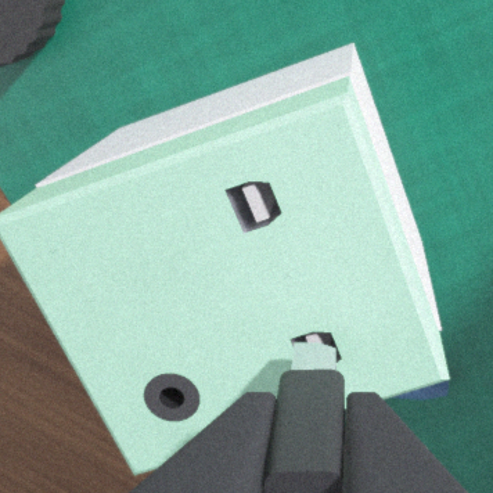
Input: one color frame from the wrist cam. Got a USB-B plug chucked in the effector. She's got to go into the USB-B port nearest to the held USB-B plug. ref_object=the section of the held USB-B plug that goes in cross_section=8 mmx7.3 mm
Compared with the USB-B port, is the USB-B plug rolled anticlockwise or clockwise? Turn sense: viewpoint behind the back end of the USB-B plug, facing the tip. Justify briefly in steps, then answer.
Across its tip, its midline runs from (295, 361) to (336, 361)
Matched to the USB-B port, that would run from (296, 367) to (334, 355)
So it's rolled about 19° clockwise
So: Clockwise
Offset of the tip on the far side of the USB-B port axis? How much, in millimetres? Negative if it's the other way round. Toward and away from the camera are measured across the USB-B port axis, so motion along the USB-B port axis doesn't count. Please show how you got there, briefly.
Tip at (315, 361), USB-B port at (317, 351)
Gap along the axis ≈ 3.6 mm
Pushed straight in, it lands at (316, 351)
Its miss has a component of 0.1 px nearer to the camera
Scale that way ≈ 4.79 px/mm
Offset = 0.1 / 4.79 = 0.0 mm
So: 0.0
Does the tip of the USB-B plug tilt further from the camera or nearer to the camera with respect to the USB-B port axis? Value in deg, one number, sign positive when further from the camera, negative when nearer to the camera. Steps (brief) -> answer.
If it were straight, the USB-B plug would be seen about 30° from end-on
It's seen about 32° from end-on
Its back end leans 32 - 30 = 2° further from the camera, so its tip points nearer to the camera
So: -2
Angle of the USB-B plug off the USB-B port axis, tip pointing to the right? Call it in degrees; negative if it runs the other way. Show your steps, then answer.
Tip at (315, 361)
30 mm back along its center line: (307, 472)
If it were straight, that would be at (304, 465)
The difference has a component of 4.0 px to the right
At about 7.02 px/mm, that's 4.0 / 7.02 = 0.6 mm
Its back end leans asin(0.6 / 30) = 1° that way, so its tip points to the left
So: -1
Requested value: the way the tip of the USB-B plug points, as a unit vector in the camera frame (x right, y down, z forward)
[-0.02, -0.41, 0.91]
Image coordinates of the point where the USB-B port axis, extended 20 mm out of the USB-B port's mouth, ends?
(310, 412)
